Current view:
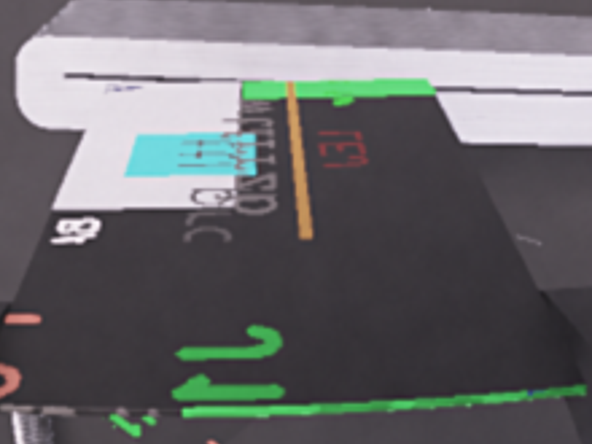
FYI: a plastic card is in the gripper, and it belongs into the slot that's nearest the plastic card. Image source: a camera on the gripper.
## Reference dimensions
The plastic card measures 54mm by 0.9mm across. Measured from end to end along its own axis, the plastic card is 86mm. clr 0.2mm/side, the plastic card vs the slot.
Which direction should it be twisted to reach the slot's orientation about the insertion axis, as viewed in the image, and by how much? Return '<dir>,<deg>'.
clockwise,3

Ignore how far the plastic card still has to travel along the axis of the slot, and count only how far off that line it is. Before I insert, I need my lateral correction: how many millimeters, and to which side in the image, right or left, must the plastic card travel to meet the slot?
9.8 mm, left

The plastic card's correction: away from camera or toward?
Away from the camera.

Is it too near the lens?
Yes

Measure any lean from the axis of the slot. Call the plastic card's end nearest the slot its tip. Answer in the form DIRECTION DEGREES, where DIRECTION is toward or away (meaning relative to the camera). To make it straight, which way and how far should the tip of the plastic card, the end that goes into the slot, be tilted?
away 3

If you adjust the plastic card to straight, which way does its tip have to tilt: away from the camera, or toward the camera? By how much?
Away from the camera, 3 degrees
